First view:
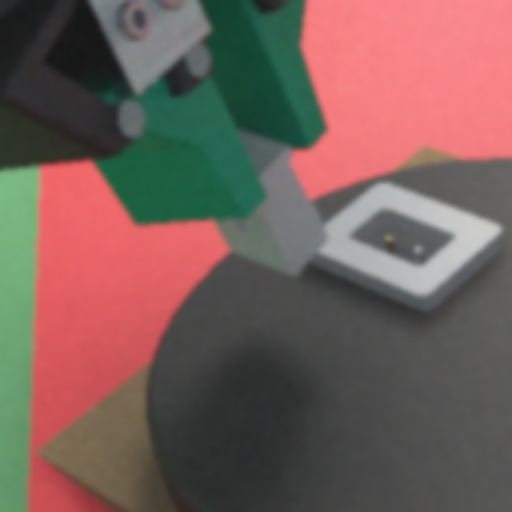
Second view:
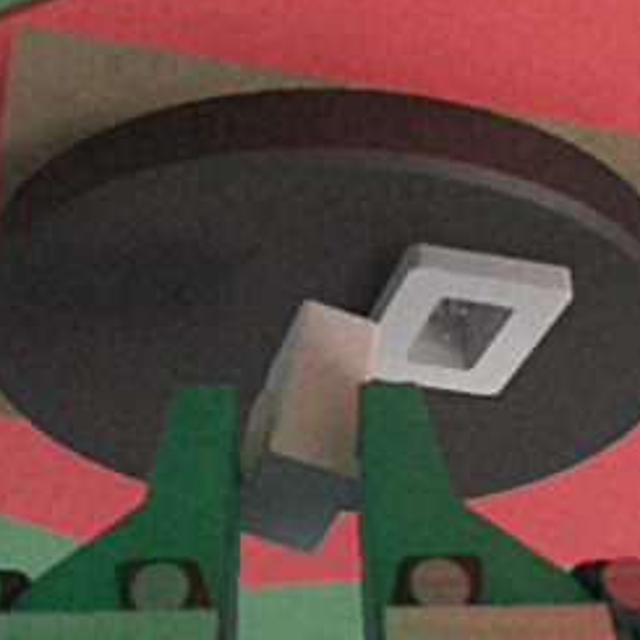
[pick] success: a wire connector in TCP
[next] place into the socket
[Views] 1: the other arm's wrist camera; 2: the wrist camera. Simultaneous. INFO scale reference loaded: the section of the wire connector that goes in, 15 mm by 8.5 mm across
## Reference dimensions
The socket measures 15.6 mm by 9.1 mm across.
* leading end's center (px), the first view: [279, 244]
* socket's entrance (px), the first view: [401, 236]
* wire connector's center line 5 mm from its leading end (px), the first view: [266, 220]
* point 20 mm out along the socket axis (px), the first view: [380, 129]
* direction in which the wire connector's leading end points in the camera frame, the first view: [0.32, 0.71, 0.62]
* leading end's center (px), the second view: [323, 348]
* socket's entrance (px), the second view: [456, 335]
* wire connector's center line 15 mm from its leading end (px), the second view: [297, 472]
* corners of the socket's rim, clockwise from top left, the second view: [441, 296], [517, 308], [471, 371], [400, 361]
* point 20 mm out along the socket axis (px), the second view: [469, 502]
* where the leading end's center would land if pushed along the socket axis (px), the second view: [323, 282]
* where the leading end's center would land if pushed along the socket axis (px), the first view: [289, 286]

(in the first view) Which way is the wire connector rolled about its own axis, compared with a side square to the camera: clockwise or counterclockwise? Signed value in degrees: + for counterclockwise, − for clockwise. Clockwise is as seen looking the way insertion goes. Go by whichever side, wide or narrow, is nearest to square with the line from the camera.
27

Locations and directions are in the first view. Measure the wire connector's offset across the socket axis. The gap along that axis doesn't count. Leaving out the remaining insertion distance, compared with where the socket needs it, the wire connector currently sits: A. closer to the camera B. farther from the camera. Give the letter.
A

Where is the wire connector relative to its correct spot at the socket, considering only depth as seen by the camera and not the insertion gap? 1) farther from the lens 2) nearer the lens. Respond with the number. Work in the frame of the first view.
2

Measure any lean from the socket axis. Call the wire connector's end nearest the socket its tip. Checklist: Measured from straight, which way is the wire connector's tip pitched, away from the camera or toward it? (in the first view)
The tip is pitched 4° away from the camera.

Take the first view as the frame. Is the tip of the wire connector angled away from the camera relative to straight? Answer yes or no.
yes

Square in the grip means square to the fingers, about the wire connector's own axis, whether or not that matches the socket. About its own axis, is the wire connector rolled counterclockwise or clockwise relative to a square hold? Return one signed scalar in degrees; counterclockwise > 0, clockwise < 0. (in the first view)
-17

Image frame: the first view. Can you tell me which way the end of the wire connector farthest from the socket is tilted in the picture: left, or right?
Left

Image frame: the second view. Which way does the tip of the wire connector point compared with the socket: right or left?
Right

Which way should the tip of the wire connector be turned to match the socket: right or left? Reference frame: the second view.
Left
